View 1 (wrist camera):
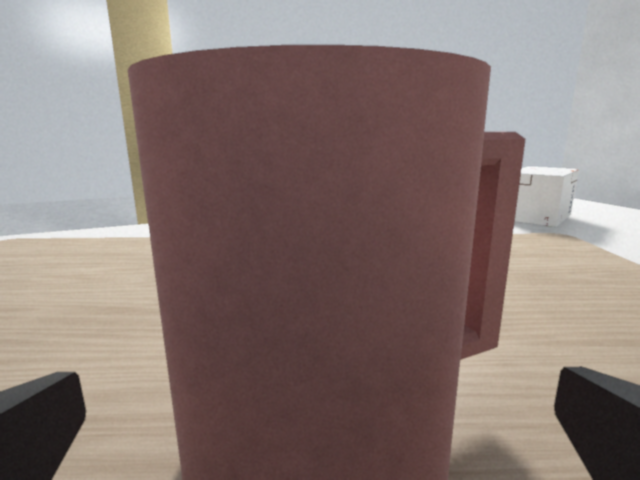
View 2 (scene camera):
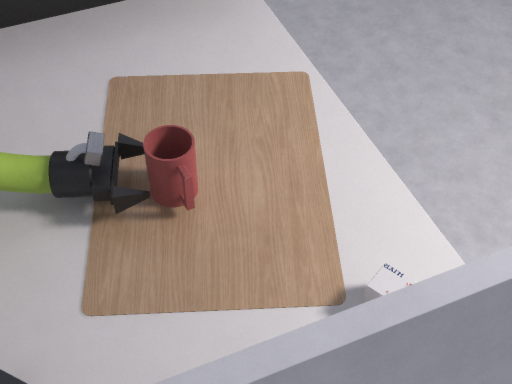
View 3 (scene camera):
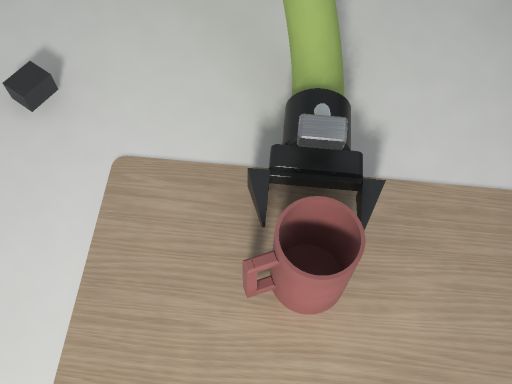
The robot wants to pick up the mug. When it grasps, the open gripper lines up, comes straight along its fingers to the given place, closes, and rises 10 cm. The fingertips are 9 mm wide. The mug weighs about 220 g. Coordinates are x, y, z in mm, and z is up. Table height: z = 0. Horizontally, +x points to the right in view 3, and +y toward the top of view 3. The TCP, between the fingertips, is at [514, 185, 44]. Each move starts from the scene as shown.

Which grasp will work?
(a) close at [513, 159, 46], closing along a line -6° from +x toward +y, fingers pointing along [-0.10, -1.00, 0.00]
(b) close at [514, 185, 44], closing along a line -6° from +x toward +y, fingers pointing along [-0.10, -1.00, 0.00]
(a)
